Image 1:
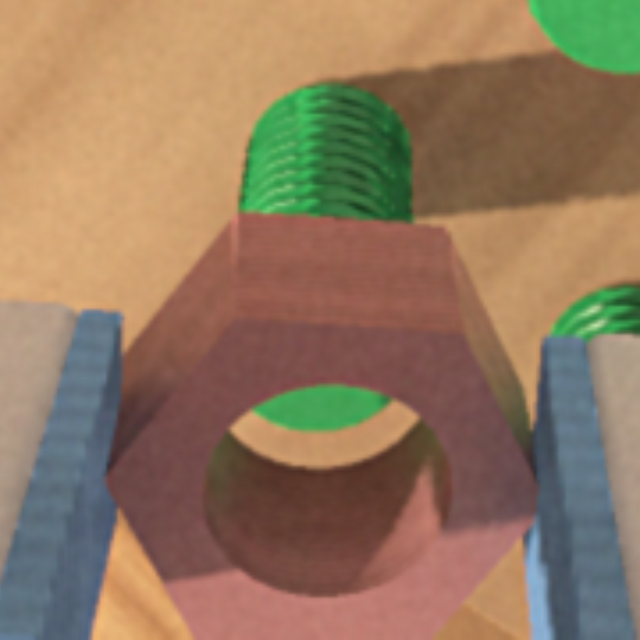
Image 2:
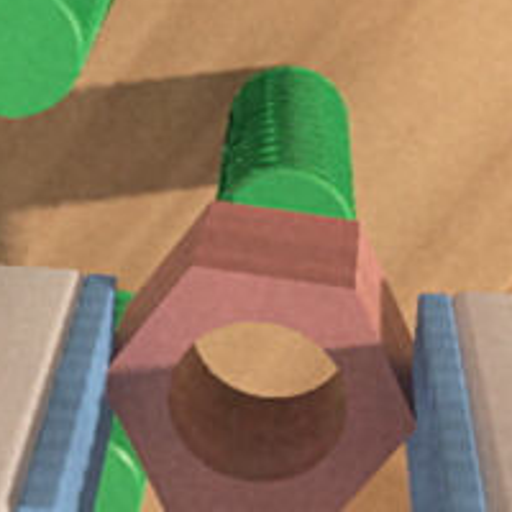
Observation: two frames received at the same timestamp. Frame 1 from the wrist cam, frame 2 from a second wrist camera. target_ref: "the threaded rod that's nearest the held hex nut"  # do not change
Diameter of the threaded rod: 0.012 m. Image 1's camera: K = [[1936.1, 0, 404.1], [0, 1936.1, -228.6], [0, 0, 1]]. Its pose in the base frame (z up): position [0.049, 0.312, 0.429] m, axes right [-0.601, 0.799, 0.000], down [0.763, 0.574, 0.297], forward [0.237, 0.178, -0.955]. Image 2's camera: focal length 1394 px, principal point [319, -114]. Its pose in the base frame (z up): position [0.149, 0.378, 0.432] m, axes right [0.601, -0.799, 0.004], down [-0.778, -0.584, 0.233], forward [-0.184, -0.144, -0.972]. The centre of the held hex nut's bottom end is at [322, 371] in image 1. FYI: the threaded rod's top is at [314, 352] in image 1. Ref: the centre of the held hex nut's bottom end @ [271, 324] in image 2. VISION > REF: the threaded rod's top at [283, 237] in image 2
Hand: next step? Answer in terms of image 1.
Tilt the held hex nut's rear end 4° to the left, pivoting on its leading end. Shift the held hex nut 3.6 mm further from the camera. Then guide it straight on.
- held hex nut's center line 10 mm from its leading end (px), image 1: [327, 490]
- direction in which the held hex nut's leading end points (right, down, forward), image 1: [-0.07, -0.30, 0.95]
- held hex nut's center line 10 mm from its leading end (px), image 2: [257, 401]
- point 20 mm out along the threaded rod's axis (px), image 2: [277, 381]
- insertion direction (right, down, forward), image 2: [0.00, -0.23, 0.97]
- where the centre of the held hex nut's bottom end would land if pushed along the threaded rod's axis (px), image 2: [274, 277]
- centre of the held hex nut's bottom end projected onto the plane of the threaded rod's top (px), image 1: [327, 299]
